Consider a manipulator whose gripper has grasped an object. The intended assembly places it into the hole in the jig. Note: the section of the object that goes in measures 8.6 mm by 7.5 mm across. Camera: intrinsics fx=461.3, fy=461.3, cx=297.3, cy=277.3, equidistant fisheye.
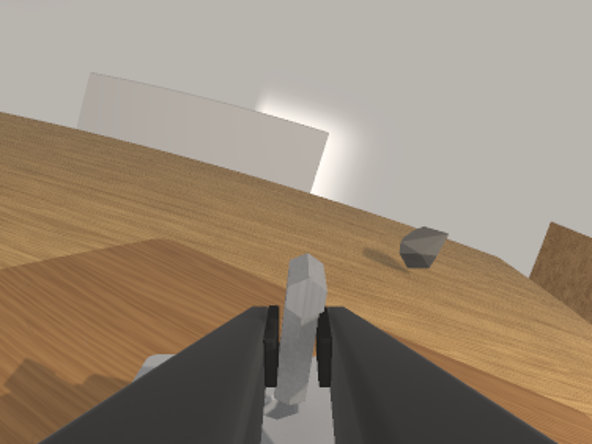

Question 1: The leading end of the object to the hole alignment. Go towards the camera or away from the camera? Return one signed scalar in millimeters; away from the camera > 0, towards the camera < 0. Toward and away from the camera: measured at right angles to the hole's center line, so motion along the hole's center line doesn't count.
0.6

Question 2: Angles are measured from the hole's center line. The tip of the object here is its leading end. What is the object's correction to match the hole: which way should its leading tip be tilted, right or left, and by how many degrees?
Right, 7 degrees

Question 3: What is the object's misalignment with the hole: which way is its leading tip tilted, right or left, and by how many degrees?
Left, 7 degrees

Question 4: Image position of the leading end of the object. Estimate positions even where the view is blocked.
(289, 396)

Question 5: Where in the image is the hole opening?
(277, 406)

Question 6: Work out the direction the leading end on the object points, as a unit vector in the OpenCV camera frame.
[-0.12, 0.92, 0.36]

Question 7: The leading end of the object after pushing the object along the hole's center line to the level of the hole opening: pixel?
(289, 407)

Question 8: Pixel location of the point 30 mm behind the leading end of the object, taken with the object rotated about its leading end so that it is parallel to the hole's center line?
(288, 277)

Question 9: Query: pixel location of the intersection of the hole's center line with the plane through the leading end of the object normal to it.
(277, 395)
